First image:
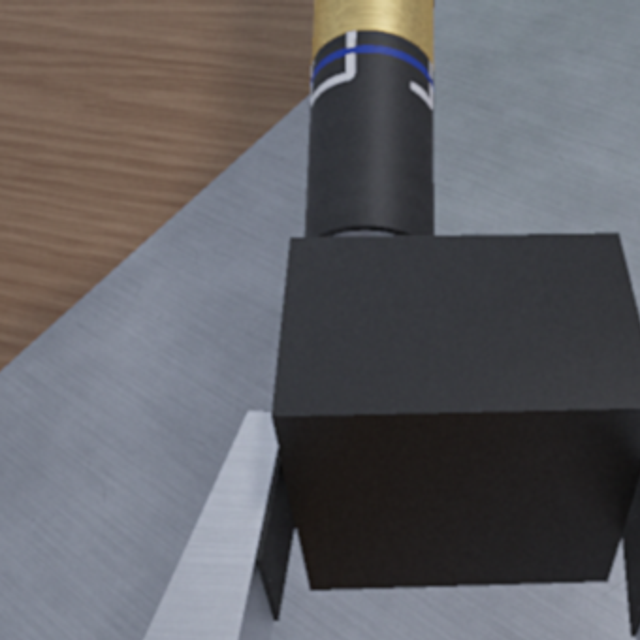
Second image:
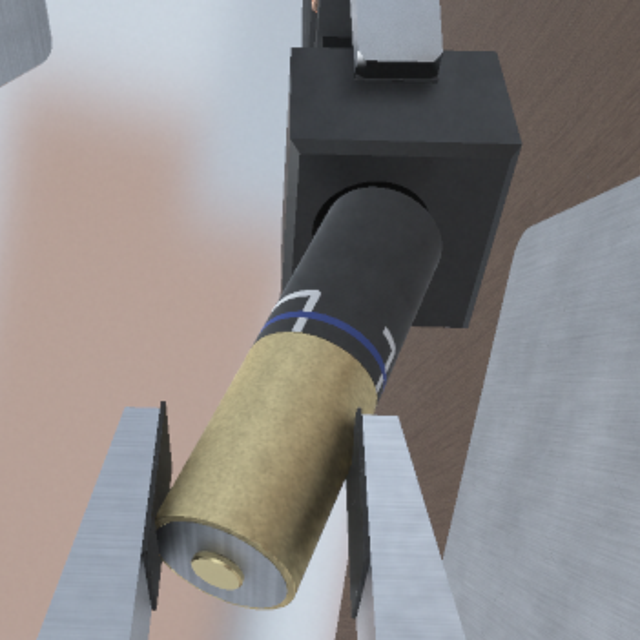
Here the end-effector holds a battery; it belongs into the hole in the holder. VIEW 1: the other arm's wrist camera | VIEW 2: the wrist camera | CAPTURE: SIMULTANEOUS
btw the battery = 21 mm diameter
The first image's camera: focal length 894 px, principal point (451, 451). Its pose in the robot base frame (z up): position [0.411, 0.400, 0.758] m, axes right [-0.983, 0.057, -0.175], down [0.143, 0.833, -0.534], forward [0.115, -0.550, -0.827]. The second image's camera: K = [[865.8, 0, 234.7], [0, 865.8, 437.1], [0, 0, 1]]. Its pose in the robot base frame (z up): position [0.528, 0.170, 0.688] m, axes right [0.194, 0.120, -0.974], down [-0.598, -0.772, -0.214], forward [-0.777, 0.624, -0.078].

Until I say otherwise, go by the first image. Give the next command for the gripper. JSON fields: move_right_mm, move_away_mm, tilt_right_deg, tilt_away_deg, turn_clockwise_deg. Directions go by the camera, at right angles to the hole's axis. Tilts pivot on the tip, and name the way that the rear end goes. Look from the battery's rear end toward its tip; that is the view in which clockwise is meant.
{"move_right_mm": 8.7, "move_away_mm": -0.6, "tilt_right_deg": -1, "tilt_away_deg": 21, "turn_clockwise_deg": 0}
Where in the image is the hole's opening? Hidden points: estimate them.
(425, 314)
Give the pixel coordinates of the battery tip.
(369, 261)
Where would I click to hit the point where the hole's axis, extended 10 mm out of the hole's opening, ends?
(423, 270)
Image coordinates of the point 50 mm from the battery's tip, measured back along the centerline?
(374, 9)
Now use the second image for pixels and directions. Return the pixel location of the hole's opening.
(371, 231)
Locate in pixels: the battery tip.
(383, 237)
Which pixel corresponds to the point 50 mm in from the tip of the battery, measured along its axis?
(276, 451)
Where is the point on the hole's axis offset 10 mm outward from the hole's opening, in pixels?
(373, 265)
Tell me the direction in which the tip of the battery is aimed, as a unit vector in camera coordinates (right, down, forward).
[0.40, -0.74, 0.55]
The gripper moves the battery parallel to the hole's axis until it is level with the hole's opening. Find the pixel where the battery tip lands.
(378, 193)
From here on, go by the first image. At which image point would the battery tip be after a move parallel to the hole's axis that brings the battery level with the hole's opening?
(368, 317)
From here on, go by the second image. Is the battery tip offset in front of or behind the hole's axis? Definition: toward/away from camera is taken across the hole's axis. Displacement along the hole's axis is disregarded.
in front
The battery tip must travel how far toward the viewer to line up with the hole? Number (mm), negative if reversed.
-8.5
